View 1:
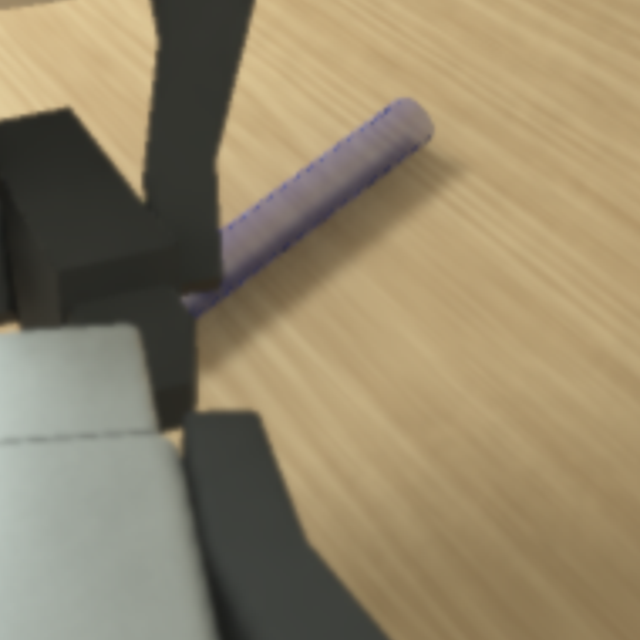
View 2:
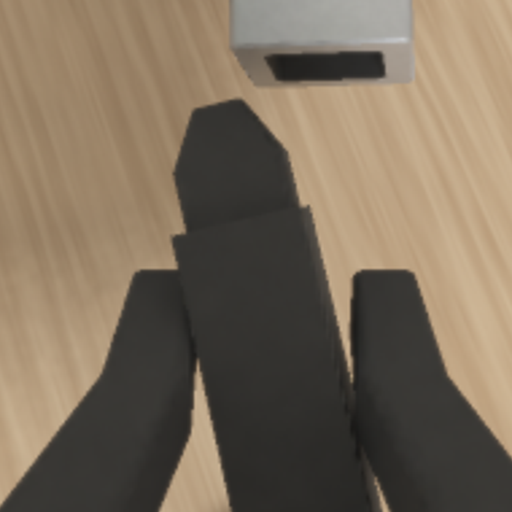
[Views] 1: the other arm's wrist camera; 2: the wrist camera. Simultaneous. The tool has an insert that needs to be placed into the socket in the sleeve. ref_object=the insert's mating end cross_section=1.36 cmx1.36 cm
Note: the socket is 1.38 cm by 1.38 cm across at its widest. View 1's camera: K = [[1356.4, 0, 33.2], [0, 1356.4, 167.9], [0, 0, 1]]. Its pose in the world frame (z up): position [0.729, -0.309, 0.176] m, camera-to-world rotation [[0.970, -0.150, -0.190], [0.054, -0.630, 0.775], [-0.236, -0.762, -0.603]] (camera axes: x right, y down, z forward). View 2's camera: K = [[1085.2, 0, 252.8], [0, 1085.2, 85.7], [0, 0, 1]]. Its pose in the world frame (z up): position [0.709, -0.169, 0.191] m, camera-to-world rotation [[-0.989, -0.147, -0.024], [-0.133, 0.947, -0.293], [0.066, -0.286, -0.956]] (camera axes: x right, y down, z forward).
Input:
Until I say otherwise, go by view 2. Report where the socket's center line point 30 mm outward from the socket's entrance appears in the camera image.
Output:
[330, 322]

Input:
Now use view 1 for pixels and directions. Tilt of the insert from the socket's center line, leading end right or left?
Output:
Right

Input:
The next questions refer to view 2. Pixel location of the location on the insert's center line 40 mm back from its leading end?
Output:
[292, 423]

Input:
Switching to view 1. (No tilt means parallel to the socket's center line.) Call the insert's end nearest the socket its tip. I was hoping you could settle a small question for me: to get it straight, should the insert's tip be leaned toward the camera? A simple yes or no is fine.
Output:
No

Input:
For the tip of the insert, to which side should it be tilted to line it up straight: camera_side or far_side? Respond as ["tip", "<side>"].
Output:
["tip", "far_side"]

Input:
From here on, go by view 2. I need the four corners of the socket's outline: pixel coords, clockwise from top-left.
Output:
[262, 54], [383, 50], [386, 78], [277, 82]

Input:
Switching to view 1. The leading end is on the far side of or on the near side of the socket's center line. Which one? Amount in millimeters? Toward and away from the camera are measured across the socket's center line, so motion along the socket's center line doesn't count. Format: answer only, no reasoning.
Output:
Far side, 7.1 mm

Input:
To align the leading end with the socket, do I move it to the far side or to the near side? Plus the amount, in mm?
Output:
Near side, 7.1 mm

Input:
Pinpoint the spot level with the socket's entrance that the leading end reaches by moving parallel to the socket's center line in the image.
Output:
[170, 430]

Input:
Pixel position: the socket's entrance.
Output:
[41, 401]

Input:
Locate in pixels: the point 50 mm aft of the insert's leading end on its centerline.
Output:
[44, 212]

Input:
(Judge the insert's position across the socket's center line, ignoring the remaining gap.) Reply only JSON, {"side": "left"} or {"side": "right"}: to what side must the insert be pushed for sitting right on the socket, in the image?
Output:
{"side": "left"}

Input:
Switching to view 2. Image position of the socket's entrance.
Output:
[327, 67]

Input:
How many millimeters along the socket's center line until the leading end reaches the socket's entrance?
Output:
3.1 mm

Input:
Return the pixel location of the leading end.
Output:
[219, 105]

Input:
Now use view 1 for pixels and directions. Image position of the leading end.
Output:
[166, 410]

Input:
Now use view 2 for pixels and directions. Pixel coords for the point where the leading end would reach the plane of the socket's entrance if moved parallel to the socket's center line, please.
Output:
[219, 81]
